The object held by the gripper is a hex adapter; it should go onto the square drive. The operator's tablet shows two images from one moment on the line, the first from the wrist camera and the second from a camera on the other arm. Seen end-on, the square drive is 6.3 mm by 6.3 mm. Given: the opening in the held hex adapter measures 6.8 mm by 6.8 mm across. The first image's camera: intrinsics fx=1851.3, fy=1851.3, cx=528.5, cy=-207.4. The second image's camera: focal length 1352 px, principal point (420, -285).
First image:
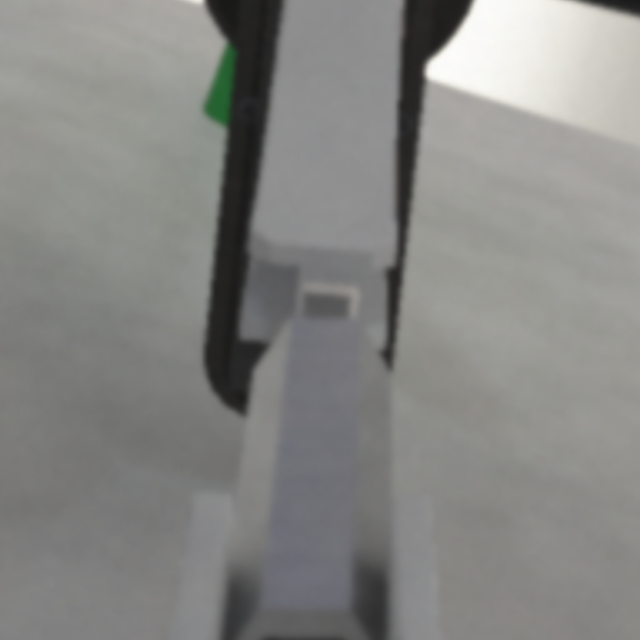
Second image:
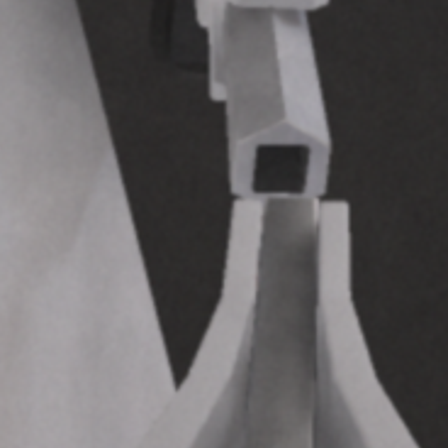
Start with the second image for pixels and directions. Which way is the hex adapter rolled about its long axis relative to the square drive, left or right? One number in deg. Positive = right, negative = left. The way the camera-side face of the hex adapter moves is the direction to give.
3

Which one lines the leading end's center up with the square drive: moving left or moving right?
right

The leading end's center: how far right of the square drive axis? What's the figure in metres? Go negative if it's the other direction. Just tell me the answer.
-0.001
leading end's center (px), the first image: (322, 370)
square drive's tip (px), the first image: (325, 316)
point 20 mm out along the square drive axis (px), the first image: (321, 398)
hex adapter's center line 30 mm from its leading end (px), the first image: (310, 554)
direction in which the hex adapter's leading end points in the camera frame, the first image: [-0.07, -0.21, 0.98]
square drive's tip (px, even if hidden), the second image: (290, 218)
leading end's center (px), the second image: (281, 169)
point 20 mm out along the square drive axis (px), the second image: (295, 129)
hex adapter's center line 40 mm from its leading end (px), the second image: (263, 26)
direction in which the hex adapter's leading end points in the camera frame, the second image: [0.16, 0.22, -0.96]
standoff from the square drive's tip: 0.010 m
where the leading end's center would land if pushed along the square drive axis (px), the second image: (277, 217)
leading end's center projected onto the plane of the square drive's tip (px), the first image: (325, 330)
